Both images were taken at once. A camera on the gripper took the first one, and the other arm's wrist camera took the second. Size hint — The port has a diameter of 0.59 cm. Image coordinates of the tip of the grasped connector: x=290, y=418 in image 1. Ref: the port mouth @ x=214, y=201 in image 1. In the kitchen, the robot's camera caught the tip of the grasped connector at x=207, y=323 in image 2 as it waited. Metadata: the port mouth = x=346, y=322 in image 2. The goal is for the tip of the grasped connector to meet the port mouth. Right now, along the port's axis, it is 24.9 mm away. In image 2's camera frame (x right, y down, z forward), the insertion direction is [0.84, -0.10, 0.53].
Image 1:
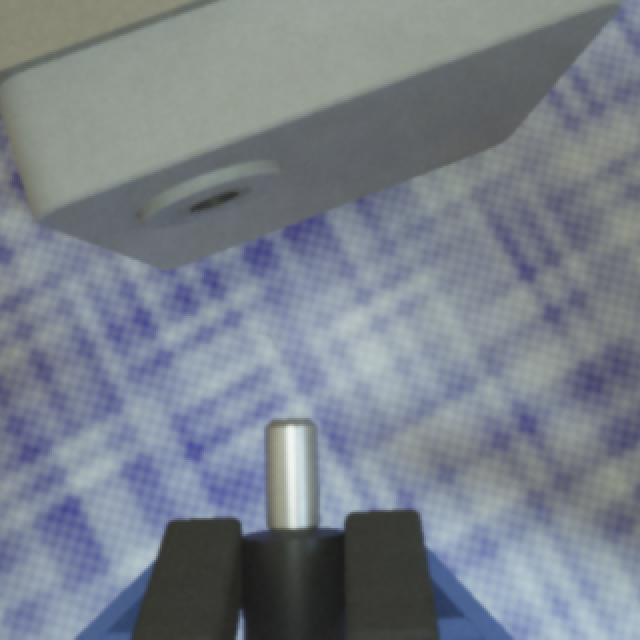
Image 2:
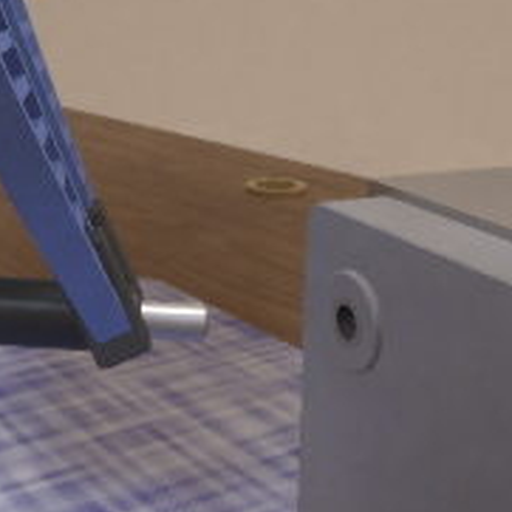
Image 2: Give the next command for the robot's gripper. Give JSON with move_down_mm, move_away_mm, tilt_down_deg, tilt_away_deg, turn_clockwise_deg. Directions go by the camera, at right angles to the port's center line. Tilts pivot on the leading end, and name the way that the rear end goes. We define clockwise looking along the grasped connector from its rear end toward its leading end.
{"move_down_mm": 3.5, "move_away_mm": 1.6, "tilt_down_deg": 12, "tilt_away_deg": -15, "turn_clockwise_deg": 0}
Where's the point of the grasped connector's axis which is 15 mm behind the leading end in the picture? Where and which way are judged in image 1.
x=294, y=577
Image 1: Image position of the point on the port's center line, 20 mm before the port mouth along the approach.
x=275, y=371
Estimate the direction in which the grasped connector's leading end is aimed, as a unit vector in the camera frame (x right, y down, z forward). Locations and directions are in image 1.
[-0.04, -0.96, 0.29]
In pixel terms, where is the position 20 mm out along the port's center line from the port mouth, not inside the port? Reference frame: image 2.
x=236, y=341
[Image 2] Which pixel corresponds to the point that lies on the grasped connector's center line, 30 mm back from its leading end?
x=6, y=311
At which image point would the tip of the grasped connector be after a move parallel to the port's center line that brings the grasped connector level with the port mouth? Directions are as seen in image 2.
x=347, y=300
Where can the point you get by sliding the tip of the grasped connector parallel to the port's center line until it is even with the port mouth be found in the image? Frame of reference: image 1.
x=210, y=195
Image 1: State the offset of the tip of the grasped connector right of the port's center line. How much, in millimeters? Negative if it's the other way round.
-0.2
